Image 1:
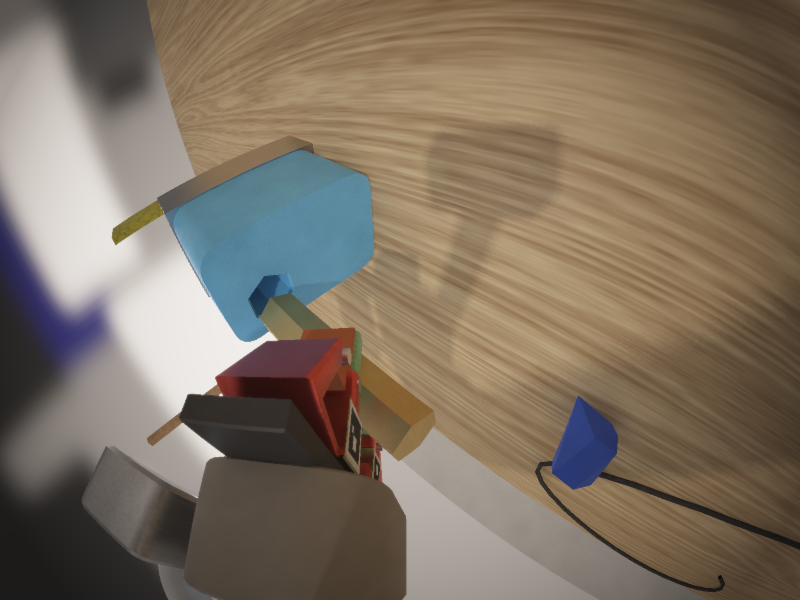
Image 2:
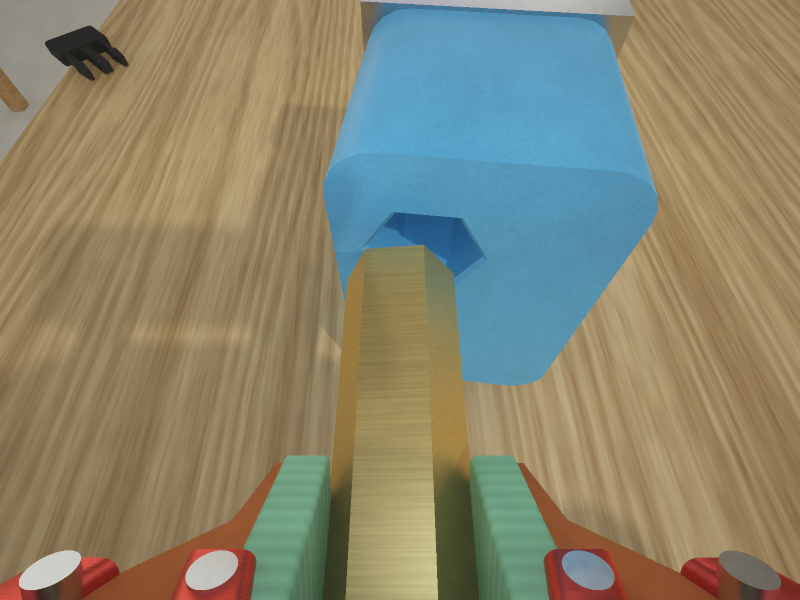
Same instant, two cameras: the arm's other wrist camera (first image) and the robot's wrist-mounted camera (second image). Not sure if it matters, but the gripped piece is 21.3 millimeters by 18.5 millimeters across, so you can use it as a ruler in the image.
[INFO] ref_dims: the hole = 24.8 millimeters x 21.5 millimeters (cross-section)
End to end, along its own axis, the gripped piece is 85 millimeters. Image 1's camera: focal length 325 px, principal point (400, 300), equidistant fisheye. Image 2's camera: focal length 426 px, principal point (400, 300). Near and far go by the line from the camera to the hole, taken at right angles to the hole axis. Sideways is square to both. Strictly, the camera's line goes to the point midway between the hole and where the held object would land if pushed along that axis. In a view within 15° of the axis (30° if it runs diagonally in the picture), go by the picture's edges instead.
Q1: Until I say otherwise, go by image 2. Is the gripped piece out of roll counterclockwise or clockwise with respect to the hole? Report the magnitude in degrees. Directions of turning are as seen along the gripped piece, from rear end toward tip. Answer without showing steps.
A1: counterclockwise, 6°

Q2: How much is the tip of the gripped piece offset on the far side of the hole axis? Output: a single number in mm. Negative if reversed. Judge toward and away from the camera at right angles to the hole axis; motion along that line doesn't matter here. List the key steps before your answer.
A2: Image 2: tip at (399, 276), hole at (423, 254)
Image 1: tip at (280, 312), hole at (272, 295)
Let g be the gap along the axis, d the offset away from image 2's camera, and s the offset to the right in image 2
s ≈ -4.3 mm
In image 2 it looks 4.9 mm out along the axis: 0.77 g + 0.63 d + 0.02 s = 4.9
In image 1 it looks 2.9 mm across the axis (down is positive): -0.95 d - 0.3 s = 2.9
Solving: g = 7.9 mm, d = -1.7 mm
=> -1.7

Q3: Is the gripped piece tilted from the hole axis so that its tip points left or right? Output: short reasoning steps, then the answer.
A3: Tip at (399, 276)
30 mm back along its center line: (399, 427)
If it were straight, that would be at (377, 425)
The difference has a component of 22.1 px right
At about 6.2 px/mm, that's 22.1 / 6.2 = 3.6 mm
Its rear end leans asin(3.6 / 30) = 7° that way, so its tip points left
=> left

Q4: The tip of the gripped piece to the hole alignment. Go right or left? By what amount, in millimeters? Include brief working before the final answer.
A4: Tip at (399, 276), hole at (423, 254)
Gap along the axis ≈ 7.8 mm
Pushed straight in, it lands at (404, 246)
Its miss has a component of 20.5 px left
Scale that way ≈ 4.74 px/mm
Offset = 20.5 / 4.74 = 4.3 mm
=> right, 4.3 mm
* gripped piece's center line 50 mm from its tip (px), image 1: (345, 375)
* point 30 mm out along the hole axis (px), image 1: (307, 333)
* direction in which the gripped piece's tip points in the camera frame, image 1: [-0.71, -0.44, 0.55]
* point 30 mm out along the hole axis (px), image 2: (408, 387)
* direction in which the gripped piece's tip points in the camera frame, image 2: [0.00, -0.84, 0.54]
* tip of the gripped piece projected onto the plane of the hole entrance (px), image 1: (272, 303)

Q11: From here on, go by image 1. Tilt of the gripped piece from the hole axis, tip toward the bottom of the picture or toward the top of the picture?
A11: down

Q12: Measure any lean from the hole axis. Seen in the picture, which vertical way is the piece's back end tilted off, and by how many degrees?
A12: Up, 2°

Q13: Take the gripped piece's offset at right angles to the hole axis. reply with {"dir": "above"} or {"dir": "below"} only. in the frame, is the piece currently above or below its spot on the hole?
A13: {"dir": "below"}

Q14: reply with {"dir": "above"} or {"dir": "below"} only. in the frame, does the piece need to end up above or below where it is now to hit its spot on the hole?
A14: {"dir": "above"}
